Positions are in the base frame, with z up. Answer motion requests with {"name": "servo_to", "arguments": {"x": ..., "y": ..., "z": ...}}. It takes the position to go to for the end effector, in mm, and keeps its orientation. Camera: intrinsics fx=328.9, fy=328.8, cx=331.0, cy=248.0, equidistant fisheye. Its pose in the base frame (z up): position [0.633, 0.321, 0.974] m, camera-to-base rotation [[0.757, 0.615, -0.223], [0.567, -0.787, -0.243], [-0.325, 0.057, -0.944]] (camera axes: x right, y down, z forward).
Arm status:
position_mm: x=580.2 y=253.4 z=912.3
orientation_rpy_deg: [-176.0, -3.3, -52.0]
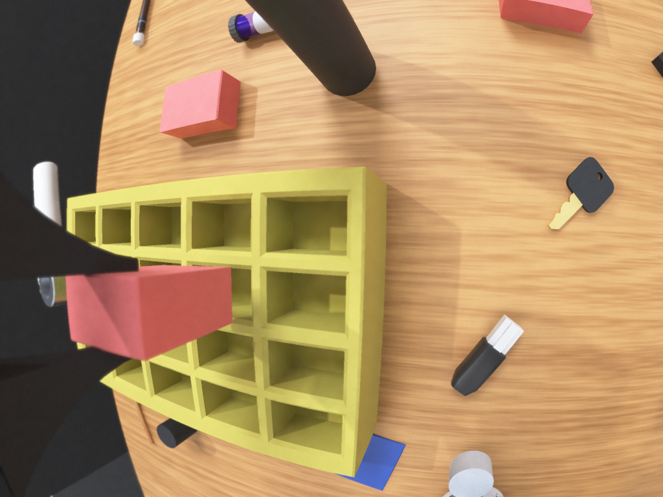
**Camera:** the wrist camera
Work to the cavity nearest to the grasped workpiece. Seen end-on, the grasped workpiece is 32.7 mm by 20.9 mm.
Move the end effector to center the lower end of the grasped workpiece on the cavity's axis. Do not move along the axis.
{"name": "servo_to", "arguments": {"x": 578.0, "y": 246.9, "z": 912.3}}
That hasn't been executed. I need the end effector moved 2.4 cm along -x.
{"name": "servo_to", "arguments": {"x": 556.2, "y": 253.4, "z": 912.3}}
